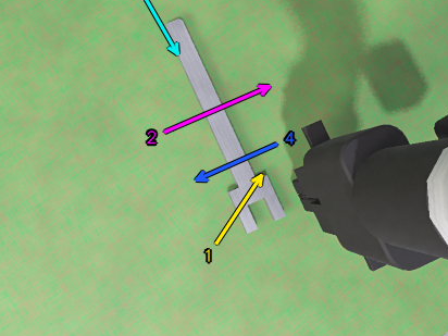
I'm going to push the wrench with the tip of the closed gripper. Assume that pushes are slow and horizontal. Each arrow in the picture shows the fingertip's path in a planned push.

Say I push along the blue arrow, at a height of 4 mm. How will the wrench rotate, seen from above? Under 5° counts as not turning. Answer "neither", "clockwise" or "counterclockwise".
clockwise
